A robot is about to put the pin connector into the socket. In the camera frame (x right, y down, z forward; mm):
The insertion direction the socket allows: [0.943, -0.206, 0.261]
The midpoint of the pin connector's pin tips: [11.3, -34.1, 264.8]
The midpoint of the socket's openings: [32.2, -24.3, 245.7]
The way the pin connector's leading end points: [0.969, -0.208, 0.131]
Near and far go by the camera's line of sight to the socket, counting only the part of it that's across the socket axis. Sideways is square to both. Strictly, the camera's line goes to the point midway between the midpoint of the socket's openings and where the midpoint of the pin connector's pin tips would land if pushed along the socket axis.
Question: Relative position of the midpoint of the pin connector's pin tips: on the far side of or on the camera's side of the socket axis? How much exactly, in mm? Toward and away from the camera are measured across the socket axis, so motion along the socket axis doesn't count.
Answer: far side, 24 mm
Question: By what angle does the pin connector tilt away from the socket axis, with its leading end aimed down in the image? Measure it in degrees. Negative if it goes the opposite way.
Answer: -1
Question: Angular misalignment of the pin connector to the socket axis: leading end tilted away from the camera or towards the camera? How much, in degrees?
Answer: towards, 8 degrees
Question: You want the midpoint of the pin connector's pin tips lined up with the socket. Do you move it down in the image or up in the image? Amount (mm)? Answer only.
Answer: down, 12 mm
